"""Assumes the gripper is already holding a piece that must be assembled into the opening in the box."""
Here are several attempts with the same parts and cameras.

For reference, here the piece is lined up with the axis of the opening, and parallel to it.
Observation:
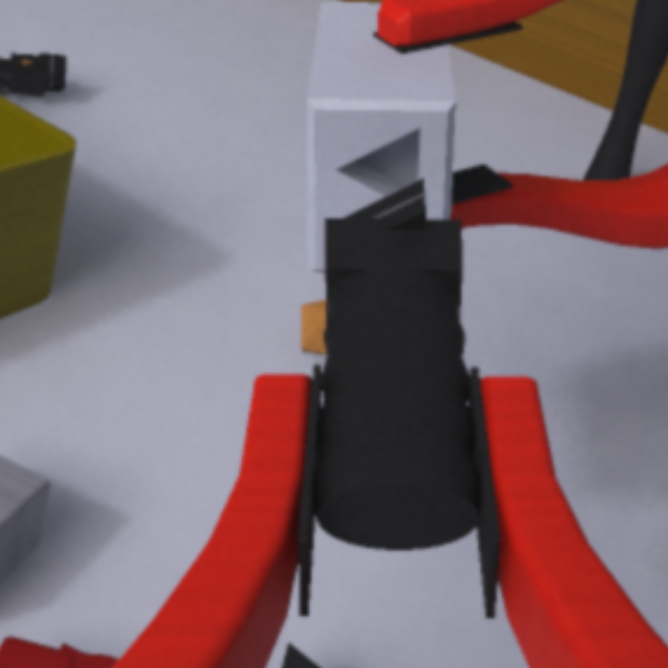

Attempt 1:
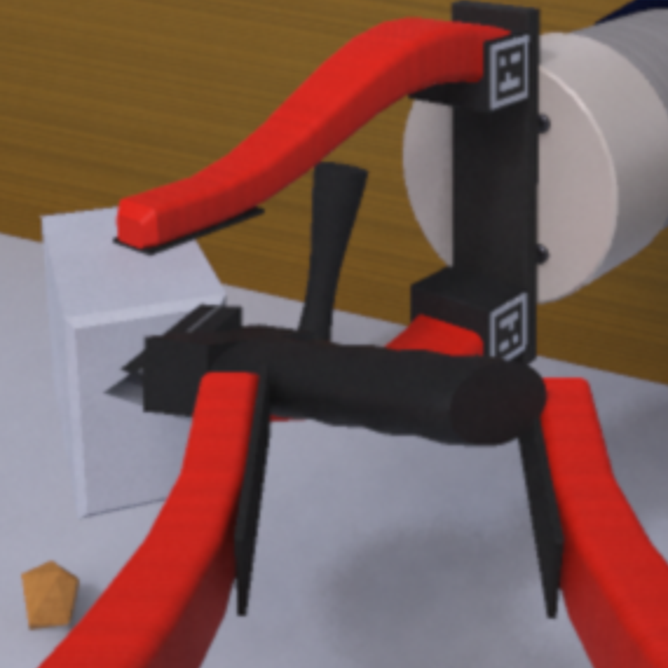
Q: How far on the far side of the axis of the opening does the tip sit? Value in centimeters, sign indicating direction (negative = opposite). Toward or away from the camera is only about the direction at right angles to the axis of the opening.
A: -0.8
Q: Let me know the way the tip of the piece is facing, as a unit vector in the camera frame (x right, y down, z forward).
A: [-0.72, 0.12, 0.68]

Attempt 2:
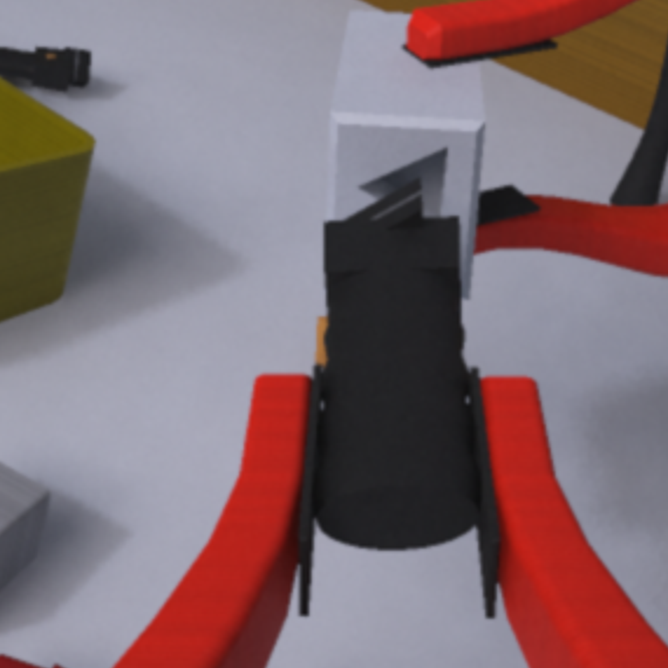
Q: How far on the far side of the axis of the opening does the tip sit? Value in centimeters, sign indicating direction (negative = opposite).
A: 0.1
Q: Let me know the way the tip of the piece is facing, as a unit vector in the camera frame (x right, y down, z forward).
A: [-0.01, -0.36, 0.93]

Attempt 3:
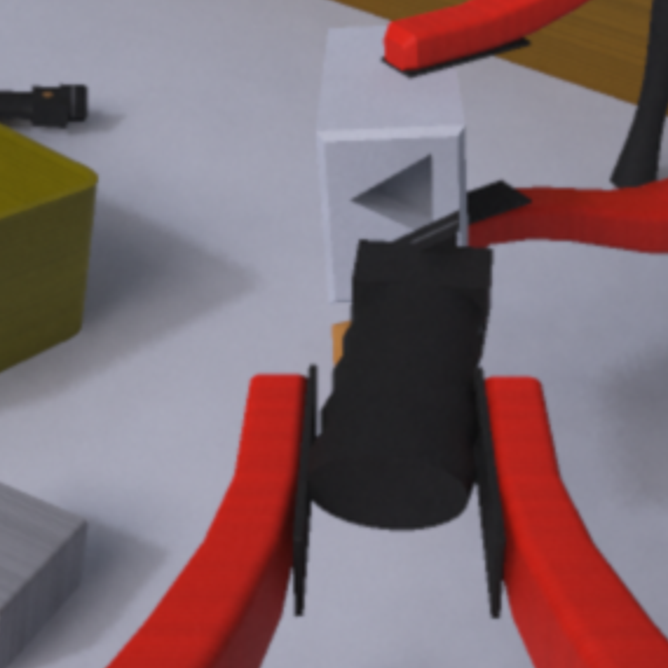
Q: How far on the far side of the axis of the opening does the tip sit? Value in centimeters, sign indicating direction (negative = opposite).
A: 0.2
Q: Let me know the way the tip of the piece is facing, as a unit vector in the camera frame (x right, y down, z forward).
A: [0.10, -0.23, 0.97]

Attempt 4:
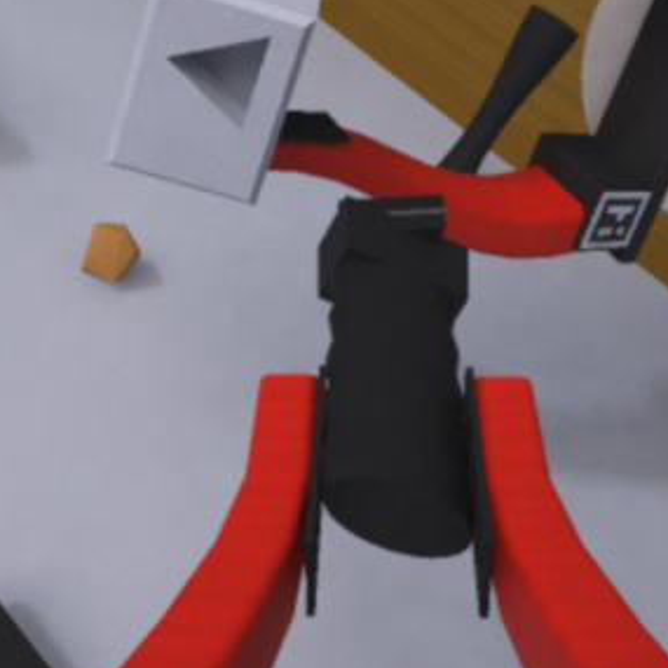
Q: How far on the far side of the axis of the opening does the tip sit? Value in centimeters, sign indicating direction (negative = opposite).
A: 1.9
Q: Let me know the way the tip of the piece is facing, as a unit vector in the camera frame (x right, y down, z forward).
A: [-0.01, -0.36, 0.93]

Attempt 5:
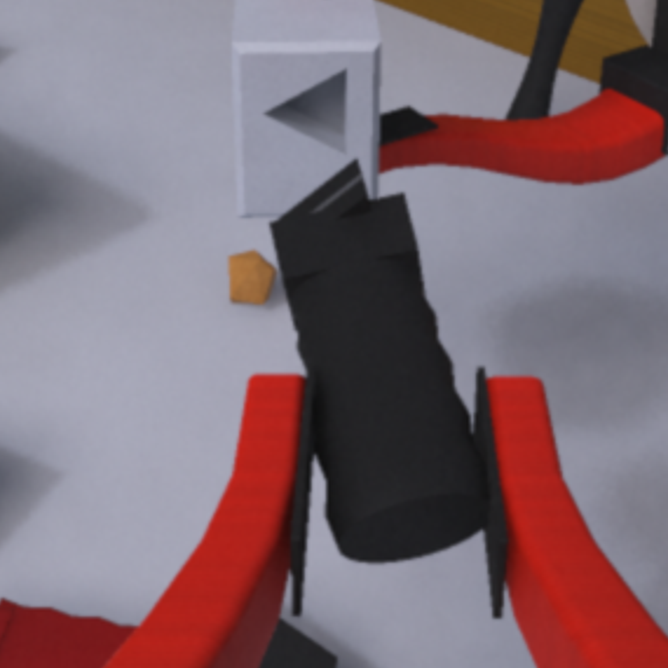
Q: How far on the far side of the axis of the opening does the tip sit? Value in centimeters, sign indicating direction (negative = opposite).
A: 0.5
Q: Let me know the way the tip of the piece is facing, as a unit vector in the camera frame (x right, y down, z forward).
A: [-0.19, -0.43, 0.88]

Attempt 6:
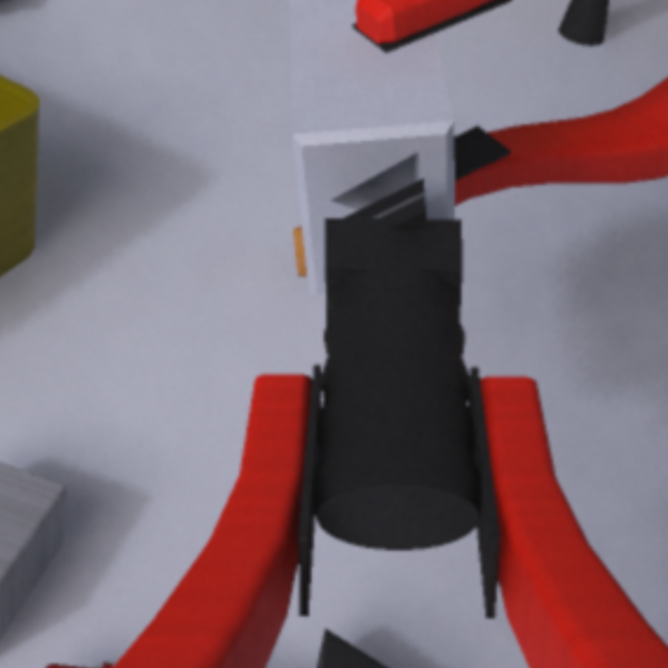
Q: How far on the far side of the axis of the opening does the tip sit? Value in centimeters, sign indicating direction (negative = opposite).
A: 0.2
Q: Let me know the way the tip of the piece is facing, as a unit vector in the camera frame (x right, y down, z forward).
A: [-0.01, -0.36, 0.93]

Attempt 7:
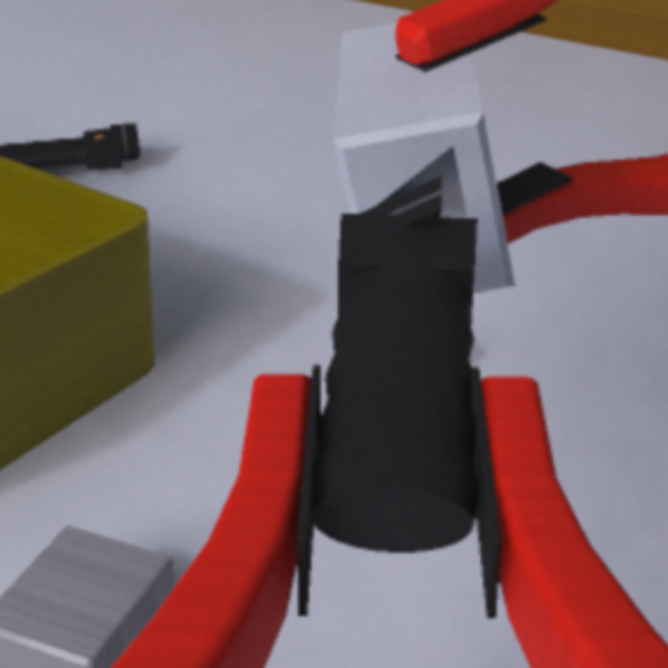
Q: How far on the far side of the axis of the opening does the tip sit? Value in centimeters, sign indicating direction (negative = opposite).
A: -0.2
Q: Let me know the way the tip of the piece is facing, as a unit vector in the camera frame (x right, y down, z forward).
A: [0.05, -0.38, 0.93]
